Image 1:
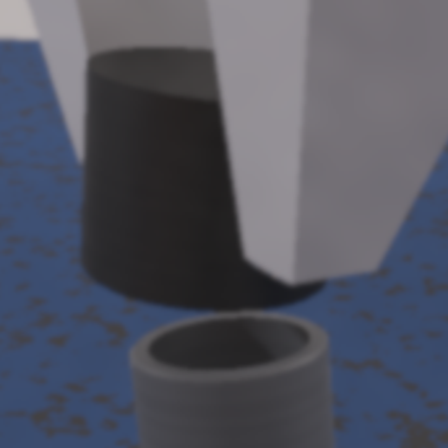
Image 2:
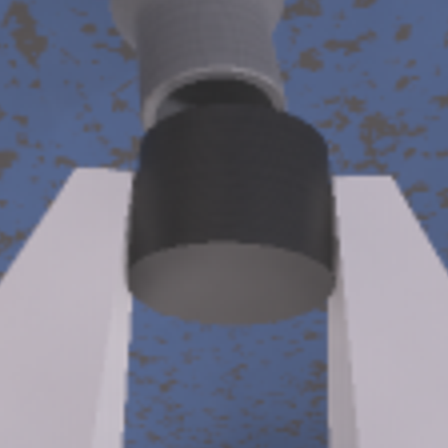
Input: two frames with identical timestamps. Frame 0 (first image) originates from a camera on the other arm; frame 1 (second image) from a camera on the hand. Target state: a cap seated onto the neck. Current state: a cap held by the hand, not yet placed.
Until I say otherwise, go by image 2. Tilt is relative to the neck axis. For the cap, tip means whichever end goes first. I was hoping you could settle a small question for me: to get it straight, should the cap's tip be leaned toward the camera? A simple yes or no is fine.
No
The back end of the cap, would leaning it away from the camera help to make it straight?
No
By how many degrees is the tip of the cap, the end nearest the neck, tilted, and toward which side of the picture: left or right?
8° to the right
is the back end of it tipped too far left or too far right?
left
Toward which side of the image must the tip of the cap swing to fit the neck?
Left
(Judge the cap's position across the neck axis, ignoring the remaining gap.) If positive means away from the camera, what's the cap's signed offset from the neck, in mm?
-1 mm
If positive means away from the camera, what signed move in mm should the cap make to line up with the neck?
+1 mm
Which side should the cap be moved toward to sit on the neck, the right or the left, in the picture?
left
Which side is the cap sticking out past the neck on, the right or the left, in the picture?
right
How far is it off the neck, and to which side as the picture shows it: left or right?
2 mm to the right
